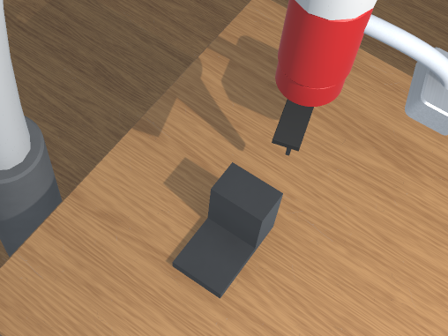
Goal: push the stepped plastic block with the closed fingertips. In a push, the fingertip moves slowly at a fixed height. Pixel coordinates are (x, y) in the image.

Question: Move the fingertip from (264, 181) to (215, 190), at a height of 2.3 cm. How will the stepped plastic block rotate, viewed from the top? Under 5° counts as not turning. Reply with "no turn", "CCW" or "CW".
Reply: CCW

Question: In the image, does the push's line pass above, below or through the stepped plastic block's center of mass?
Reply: Above it

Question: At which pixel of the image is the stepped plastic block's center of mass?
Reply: (237, 218)

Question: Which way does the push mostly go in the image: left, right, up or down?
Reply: left
